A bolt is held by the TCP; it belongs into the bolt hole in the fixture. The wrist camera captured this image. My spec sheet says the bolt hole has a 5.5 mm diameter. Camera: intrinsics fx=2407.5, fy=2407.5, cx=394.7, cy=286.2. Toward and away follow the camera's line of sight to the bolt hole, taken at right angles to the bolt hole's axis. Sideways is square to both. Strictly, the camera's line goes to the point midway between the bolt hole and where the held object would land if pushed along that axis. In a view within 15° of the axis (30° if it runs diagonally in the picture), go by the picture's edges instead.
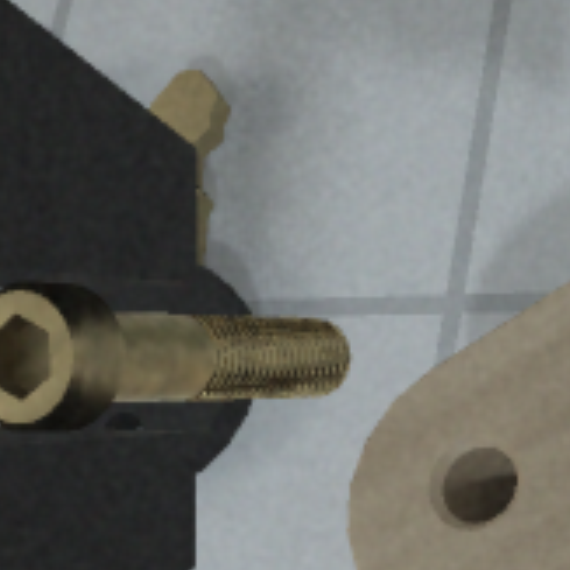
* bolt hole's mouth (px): [475, 481]
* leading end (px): [317, 357]
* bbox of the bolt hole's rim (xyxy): [438, 443, 513, 520]
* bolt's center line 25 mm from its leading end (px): [76, 357]
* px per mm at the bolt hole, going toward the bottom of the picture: 14.8
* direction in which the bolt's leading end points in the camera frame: [0.48, 0.03, 0.88]
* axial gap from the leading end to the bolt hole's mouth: 19.5 mm
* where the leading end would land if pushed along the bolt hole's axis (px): [447, 463]
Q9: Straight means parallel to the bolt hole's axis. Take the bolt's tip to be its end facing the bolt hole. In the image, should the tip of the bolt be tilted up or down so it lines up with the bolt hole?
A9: down
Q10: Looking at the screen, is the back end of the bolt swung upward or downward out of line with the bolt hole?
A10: downward
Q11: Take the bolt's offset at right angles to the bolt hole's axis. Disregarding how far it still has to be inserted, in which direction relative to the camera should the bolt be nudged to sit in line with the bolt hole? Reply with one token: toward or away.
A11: toward
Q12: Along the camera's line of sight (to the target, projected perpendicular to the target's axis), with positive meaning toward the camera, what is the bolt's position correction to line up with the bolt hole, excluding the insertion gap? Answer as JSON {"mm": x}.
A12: {"mm": 2.6}
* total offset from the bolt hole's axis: 2.6 mm
